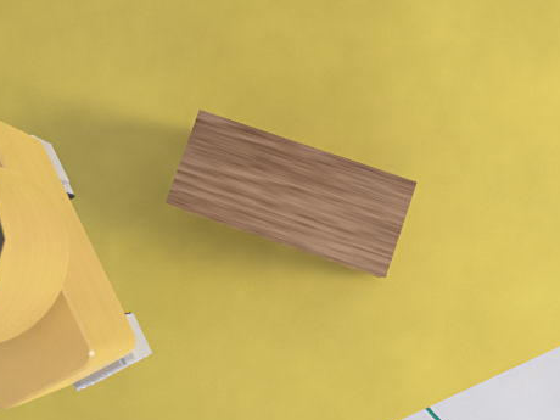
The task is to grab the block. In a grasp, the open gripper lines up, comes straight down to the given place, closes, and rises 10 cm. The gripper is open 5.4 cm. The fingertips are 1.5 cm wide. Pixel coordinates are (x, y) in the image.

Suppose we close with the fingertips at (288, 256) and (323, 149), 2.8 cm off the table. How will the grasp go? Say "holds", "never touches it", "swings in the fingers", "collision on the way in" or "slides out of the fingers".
holds
